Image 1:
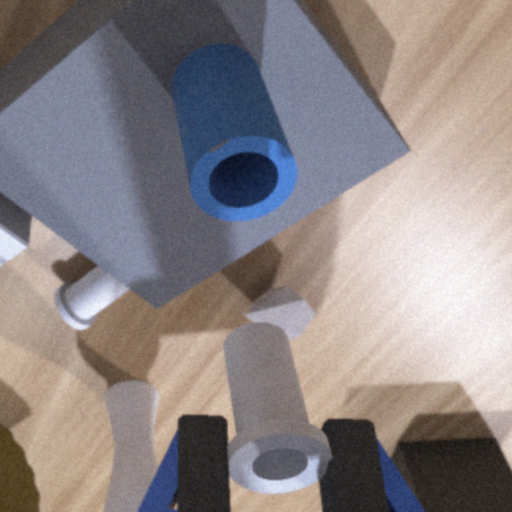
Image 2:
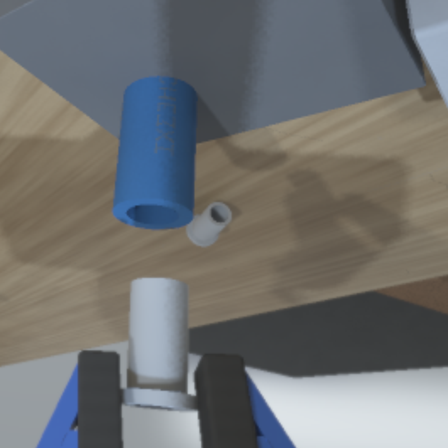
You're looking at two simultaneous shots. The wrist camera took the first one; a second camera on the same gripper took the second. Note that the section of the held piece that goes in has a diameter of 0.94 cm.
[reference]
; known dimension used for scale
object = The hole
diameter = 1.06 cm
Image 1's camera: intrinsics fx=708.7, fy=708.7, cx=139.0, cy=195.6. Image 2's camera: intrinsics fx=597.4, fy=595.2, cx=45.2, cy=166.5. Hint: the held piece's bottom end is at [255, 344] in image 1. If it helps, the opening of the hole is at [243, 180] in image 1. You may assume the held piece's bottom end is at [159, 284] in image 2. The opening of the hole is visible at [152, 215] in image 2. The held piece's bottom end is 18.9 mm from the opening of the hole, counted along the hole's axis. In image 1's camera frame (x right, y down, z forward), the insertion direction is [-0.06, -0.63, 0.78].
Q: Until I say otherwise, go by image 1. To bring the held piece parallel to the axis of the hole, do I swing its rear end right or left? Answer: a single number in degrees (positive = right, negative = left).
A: 1
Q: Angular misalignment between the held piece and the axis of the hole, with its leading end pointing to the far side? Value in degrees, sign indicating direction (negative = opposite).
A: 3
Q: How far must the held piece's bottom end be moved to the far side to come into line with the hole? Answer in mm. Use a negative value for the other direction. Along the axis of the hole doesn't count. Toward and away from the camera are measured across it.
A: -14.7
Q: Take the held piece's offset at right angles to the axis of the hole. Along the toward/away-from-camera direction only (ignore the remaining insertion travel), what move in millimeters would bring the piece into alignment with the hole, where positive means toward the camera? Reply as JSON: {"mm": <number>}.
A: {"mm": 14.7}
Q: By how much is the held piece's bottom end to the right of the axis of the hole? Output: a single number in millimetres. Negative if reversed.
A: -4.2
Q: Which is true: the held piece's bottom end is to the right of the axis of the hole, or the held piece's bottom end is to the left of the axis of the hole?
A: left
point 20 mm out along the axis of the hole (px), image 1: [270, 275]
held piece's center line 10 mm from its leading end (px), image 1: [267, 402]
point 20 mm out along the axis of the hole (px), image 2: [146, 312]
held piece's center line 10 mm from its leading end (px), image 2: [157, 346]
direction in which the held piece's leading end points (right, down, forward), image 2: [0.10, -0.91, 0.41]
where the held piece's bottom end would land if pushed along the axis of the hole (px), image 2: [165, 183]
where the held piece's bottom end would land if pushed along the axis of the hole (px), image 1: [234, 254]
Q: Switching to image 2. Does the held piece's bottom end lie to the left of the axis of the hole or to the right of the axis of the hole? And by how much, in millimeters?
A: right, 2.0 mm
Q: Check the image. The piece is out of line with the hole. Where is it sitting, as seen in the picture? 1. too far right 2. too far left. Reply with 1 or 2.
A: 1
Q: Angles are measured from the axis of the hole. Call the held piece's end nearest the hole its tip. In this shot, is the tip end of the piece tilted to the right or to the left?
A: It's tilted to the left.
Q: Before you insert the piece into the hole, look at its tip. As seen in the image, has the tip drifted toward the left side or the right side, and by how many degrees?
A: The left side, 2 degrees
